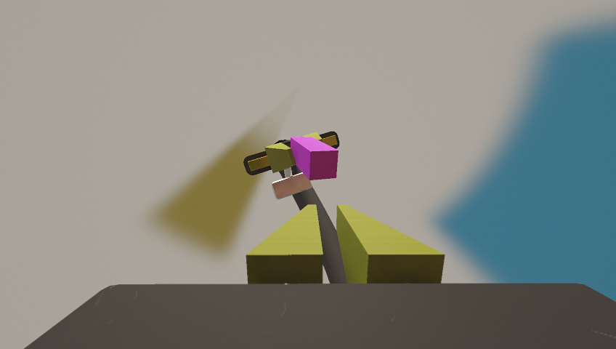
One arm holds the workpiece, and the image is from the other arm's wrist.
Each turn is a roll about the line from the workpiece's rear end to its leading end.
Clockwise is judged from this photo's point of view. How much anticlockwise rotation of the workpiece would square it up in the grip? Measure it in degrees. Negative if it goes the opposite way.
15
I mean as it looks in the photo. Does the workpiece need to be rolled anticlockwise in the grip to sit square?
yes
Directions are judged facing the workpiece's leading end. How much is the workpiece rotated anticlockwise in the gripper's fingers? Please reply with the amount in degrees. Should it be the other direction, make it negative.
-15
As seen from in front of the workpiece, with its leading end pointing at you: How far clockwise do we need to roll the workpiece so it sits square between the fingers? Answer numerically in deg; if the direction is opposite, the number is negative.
-15
